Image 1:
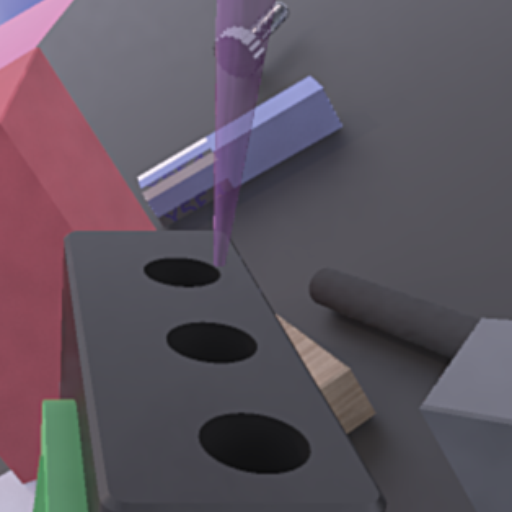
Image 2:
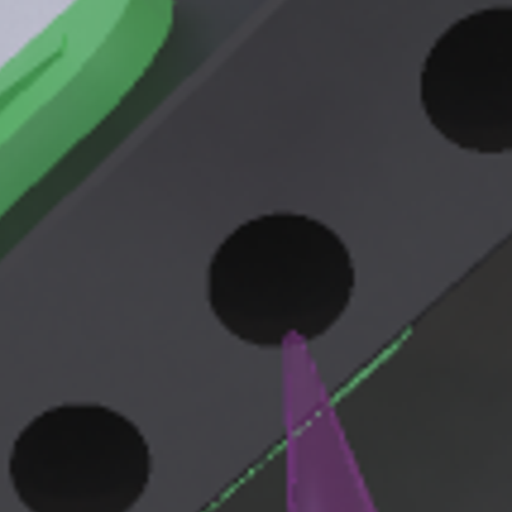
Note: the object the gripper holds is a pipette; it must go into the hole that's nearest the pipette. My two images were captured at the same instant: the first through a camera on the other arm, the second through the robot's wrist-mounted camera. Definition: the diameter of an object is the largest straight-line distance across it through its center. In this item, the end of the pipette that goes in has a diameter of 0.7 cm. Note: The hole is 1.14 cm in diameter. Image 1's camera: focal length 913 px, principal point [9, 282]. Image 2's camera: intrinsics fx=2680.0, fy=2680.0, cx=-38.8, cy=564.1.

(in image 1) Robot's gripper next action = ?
It's lined up and straight, so push it straight in.
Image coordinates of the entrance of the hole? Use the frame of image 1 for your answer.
[211, 341]
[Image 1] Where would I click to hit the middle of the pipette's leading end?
[219, 264]
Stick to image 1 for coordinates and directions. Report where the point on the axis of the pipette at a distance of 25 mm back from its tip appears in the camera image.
[240, 54]
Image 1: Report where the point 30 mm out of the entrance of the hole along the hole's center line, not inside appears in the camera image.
[235, 104]
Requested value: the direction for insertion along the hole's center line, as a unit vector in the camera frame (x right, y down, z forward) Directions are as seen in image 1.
[0.00, 0.91, 0.41]
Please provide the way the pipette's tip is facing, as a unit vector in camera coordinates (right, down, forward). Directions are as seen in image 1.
[0.00, 0.91, 0.41]
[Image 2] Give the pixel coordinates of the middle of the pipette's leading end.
[292, 339]
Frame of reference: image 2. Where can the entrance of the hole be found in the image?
[280, 281]
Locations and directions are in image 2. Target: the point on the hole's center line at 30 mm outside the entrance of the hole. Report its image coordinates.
[319, 462]
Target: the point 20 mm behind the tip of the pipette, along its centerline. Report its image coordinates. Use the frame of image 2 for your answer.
[320, 466]
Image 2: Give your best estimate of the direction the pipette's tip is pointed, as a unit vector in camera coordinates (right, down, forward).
[0.01, -0.50, 0.87]
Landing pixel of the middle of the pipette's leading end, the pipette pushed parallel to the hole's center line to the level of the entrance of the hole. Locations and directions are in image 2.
[280, 281]
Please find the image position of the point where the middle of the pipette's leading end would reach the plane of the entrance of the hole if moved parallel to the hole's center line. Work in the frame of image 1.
[211, 341]
